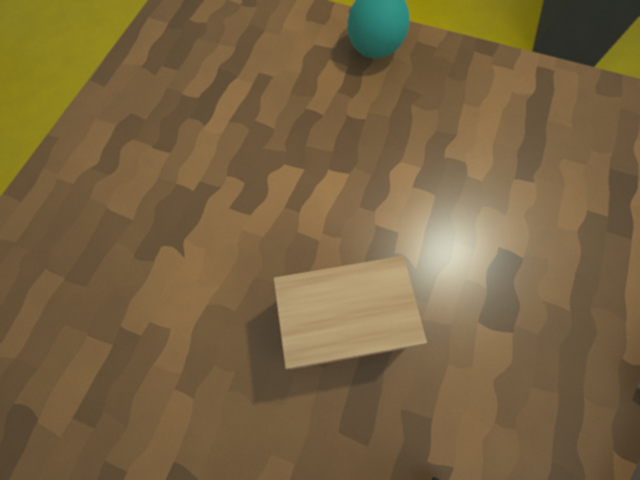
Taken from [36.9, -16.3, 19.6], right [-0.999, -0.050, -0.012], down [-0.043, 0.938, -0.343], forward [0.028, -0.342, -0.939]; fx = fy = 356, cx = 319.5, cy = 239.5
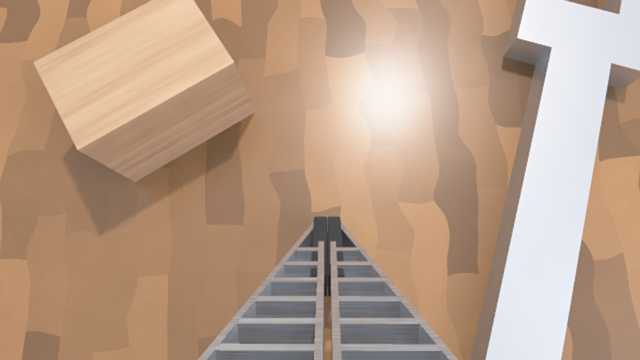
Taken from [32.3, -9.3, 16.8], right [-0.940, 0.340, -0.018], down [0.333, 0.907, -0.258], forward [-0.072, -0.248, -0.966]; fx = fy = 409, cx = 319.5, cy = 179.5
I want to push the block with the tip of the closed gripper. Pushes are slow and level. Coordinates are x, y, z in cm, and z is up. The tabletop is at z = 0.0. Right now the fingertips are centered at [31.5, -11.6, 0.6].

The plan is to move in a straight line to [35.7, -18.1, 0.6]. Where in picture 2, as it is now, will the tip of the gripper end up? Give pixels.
[181, 116]

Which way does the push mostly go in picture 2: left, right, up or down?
left

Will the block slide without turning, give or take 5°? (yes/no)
yes

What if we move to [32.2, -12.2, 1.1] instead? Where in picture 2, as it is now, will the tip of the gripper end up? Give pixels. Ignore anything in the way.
[303, 215]

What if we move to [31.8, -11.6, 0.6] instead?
[319, 228]
